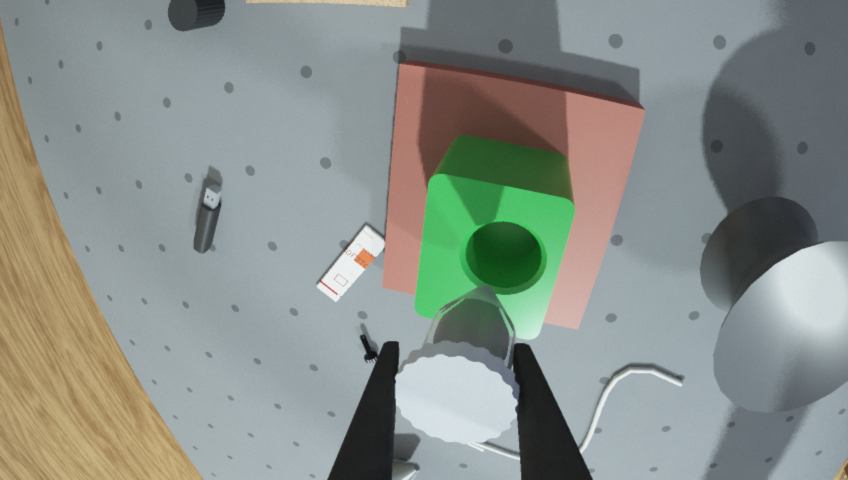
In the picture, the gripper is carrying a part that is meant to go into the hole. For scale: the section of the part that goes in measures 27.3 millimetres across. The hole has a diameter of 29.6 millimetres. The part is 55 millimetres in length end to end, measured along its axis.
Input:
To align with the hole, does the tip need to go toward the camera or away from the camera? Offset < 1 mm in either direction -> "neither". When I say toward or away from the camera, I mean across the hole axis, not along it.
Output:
Toward
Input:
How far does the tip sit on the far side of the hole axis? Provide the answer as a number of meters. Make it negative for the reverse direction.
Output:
0.005
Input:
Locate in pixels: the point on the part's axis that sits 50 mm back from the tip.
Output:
(457, 390)
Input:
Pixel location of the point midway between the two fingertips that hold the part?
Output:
(456, 349)
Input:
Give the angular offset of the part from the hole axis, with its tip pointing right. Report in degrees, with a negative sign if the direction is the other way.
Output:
1
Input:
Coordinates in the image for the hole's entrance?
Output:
(502, 258)
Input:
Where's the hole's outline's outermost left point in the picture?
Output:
(464, 251)
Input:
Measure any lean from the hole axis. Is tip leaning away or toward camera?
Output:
away
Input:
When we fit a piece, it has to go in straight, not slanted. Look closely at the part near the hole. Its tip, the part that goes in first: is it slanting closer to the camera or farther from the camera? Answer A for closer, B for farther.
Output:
B
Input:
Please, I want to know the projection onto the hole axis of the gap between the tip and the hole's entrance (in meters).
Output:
0.017 m
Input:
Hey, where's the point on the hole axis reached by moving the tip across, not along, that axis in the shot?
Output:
(498, 282)
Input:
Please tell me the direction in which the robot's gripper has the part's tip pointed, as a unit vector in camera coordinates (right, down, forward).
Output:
[0.25, -0.44, 0.86]
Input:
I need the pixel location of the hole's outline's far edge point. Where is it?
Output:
(496, 289)
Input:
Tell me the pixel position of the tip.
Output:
(484, 292)
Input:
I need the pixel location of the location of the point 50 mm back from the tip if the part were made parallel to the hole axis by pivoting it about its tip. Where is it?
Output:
(461, 394)
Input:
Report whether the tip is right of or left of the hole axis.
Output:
Left
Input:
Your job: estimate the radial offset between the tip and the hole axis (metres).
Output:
0.007 m
